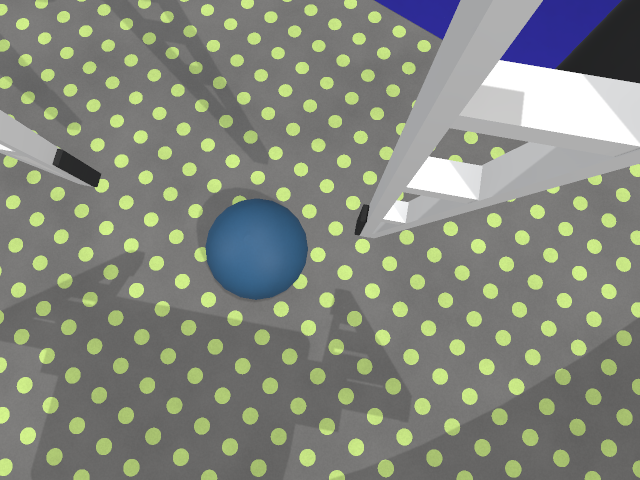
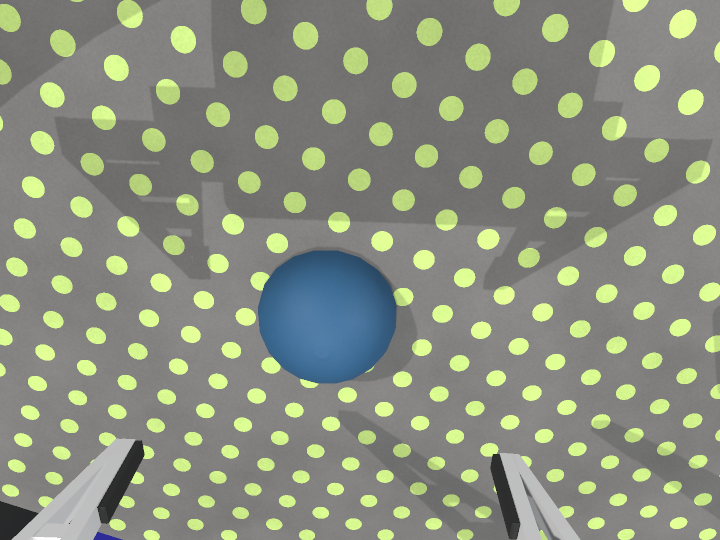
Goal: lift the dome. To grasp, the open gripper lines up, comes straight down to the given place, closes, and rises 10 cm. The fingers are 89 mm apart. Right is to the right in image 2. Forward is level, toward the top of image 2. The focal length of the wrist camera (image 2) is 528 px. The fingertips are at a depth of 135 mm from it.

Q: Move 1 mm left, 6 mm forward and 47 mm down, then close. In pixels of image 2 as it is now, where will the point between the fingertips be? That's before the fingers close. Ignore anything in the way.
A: (325, 336)

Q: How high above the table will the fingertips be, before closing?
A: 16 mm

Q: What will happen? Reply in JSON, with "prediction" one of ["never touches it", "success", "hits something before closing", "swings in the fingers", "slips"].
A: {"prediction": "slips"}

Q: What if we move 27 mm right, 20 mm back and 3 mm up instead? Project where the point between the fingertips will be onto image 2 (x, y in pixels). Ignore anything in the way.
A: (421, 521)

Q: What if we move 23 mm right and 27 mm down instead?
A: (400, 388)

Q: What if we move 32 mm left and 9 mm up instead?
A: (183, 479)

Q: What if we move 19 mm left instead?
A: (245, 452)

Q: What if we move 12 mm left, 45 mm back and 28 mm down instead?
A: (295, 493)

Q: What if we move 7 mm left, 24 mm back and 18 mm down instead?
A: (301, 467)
